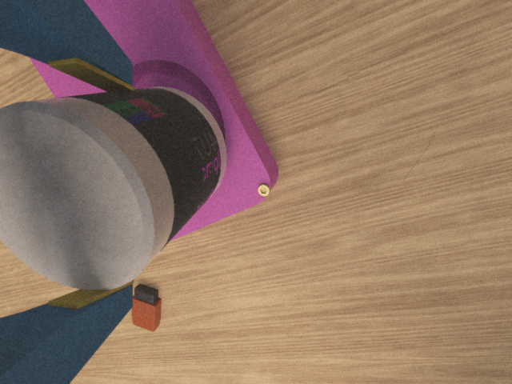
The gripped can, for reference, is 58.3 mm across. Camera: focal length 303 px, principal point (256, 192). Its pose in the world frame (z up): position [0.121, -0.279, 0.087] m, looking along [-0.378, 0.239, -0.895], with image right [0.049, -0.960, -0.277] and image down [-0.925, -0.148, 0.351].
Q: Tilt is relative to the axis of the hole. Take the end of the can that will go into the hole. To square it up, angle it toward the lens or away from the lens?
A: Toward the lens

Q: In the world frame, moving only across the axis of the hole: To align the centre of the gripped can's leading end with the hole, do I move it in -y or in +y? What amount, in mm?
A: +y, 8.3 mm

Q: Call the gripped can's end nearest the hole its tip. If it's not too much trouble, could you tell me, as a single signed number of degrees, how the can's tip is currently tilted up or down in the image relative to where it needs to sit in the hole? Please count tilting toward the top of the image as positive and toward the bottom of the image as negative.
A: +2°

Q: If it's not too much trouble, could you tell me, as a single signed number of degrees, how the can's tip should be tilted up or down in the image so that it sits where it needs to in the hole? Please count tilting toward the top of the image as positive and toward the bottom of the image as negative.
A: -2°

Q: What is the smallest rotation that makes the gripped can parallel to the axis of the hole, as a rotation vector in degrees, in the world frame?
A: [-3, 1, 0]

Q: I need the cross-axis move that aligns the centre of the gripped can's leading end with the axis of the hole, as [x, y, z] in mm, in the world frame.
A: [7.0, 8.3, 0.0]

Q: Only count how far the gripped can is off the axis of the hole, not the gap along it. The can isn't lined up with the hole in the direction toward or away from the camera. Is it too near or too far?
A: Too near

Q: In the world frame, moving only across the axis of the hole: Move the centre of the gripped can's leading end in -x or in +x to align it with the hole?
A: +x
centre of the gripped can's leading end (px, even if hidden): (169, 150)
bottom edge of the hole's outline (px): (189, 190)
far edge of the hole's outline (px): (116, 149)
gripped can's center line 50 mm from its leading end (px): (97, 188)
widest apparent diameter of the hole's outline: 137 px
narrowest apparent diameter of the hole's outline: 111 px
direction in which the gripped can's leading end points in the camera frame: [0.22, -0.37, 0.90]
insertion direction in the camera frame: [0.28, -0.35, 0.89]
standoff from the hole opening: 9.1 mm
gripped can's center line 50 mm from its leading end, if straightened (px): (89, 185)
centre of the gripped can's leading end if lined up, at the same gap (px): (153, 134)
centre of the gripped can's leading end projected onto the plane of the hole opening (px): (179, 146)
